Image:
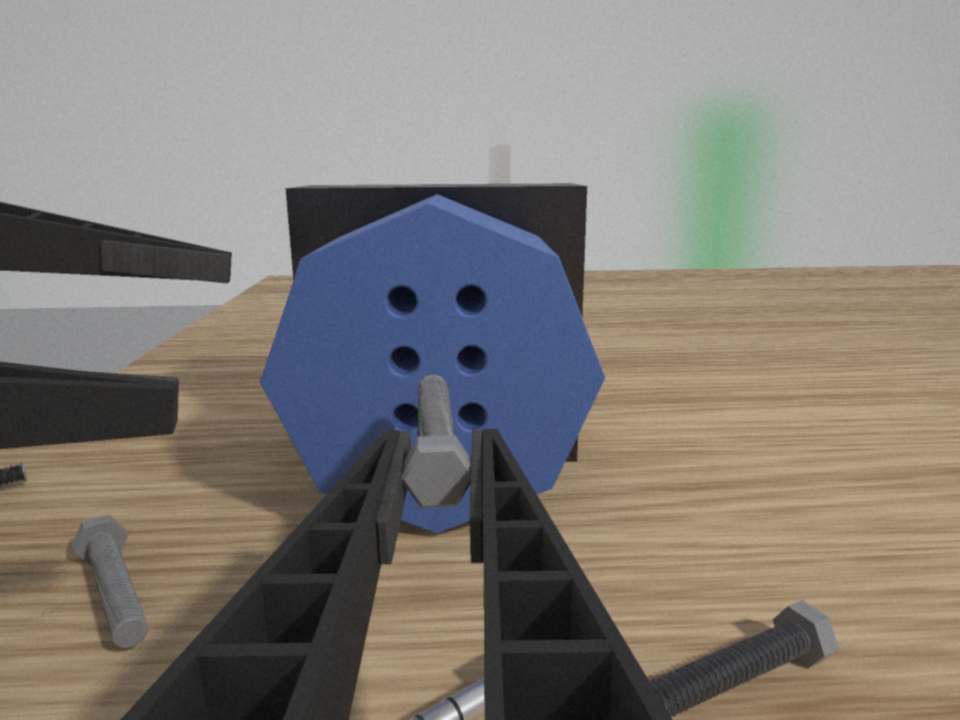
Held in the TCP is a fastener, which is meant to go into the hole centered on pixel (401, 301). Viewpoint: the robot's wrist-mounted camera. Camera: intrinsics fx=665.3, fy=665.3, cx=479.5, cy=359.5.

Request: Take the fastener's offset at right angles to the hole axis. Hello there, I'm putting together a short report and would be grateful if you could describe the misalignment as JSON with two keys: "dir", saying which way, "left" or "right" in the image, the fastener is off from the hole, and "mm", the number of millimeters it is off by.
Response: {"dir": "right", "mm": 9.3}
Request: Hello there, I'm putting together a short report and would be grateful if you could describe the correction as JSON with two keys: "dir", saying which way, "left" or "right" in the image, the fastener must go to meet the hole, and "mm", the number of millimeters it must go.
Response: {"dir": "left", "mm": 9.3}
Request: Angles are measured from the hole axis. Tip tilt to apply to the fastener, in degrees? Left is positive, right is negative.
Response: -4°
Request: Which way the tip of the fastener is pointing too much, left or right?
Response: It points too much to the left.
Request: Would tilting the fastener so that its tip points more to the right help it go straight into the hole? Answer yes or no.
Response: yes
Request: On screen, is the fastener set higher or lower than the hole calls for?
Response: lower
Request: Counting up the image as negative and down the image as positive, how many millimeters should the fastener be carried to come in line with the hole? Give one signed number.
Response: -20.3 mm
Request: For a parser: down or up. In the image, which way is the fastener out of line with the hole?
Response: down
